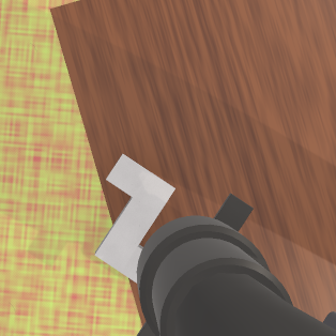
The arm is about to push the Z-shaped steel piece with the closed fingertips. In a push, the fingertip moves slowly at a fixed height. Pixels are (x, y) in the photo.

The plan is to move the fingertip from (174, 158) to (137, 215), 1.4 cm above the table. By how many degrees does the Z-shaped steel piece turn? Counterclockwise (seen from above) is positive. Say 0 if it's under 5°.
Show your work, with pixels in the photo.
In the photo, it goes mostly down.
The center of mass is at (134, 220).
The push's line passes through the center of mass.
Pushing down, through the center of mass, slides it with almost no turn.
Answer: 0
